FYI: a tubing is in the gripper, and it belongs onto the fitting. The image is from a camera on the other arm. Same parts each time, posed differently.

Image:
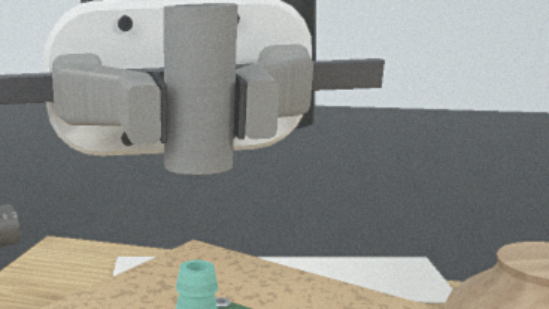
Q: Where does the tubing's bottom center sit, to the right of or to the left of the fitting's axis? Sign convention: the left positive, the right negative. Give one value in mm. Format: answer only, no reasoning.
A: 0.0

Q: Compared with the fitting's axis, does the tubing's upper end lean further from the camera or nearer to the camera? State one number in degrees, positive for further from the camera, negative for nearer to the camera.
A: 0

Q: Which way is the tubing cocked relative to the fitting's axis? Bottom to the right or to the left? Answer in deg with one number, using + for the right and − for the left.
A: 0

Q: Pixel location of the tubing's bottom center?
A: (198, 166)

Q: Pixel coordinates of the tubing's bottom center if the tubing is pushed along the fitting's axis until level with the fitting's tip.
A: (197, 266)

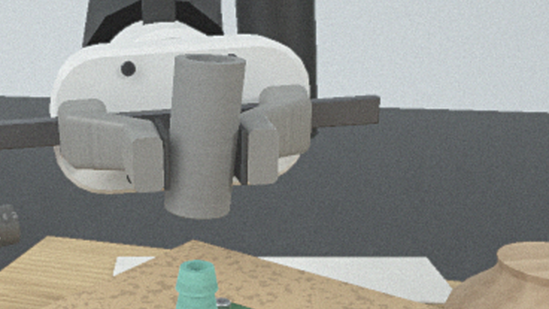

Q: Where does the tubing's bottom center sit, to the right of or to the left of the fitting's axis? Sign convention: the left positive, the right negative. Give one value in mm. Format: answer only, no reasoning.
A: 0.4

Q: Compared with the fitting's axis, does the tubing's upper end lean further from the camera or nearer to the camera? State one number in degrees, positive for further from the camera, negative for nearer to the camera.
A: -1

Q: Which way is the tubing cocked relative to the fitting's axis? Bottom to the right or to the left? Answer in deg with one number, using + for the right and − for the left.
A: -4

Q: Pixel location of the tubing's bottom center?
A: (196, 208)

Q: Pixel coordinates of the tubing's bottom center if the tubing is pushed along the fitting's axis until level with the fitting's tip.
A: (195, 262)

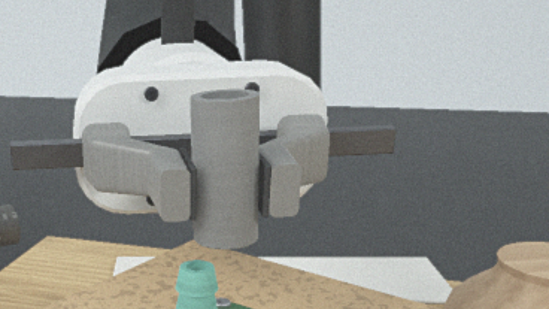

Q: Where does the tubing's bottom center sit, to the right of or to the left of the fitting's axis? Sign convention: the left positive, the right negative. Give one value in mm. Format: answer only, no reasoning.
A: -8.1

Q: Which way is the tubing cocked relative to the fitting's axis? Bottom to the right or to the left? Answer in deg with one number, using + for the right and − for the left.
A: 2

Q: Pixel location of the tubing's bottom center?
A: (225, 238)

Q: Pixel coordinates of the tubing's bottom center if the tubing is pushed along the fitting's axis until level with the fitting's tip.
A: (225, 259)
